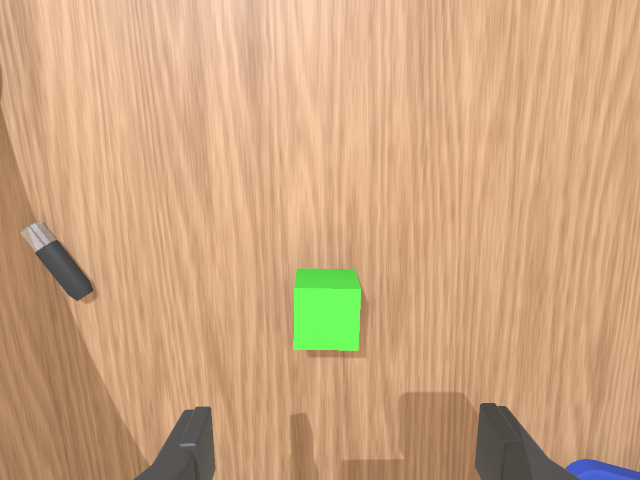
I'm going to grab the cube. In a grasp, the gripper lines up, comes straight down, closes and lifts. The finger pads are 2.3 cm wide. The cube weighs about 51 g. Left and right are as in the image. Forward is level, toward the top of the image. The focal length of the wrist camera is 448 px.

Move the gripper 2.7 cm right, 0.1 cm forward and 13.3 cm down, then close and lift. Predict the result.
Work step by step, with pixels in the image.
Open fingertips: [301, 298] and [445, 297]
Their height above the table: 1.0 cm
Way in: a finger hits the cube at [299, 336].
Answer: A finger hits the cube on the way in.

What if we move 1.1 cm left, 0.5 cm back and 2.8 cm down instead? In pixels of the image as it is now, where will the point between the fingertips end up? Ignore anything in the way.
[315, 402]

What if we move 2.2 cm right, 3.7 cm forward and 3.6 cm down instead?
[394, 301]

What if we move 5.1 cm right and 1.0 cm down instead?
[480, 418]

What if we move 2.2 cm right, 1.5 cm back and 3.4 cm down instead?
[391, 415]
